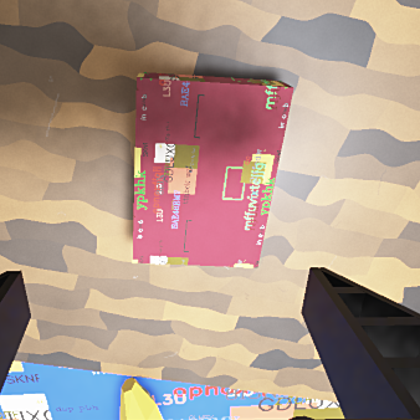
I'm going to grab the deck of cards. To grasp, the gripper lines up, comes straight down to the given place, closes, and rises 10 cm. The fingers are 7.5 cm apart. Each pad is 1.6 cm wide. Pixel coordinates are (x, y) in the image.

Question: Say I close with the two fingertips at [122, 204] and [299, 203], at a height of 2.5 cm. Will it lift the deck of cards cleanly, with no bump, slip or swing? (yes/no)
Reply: no
